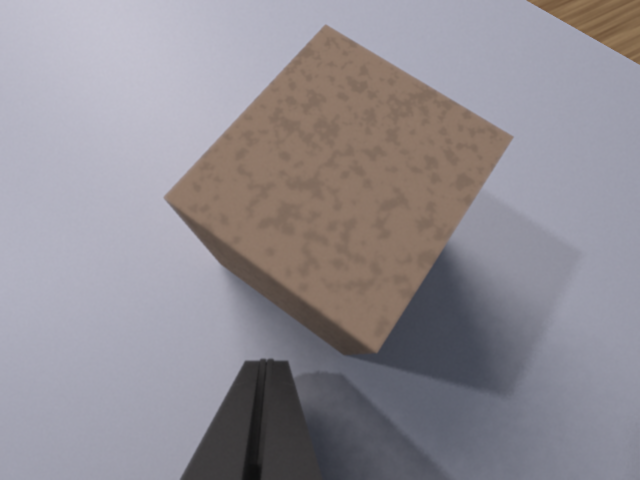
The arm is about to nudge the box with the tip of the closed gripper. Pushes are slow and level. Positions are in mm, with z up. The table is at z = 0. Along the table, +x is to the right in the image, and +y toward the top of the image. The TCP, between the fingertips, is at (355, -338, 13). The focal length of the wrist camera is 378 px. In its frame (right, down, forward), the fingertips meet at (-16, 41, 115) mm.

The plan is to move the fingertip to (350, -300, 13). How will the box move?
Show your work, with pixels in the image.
The push goes from (268, 373) to (256, 253).
In the image, it goes mostly up.
The center of mass is at (335, 214). Projected to the push's height, it's at (331, 232).
The push's line passes left of the center of mass.
Pushing up, left of the center of mass, turns it clockwise.
Answer: It slides, and turns clockwise by about 25° (seen from above).

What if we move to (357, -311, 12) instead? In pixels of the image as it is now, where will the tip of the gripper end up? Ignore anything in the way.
(275, 285)
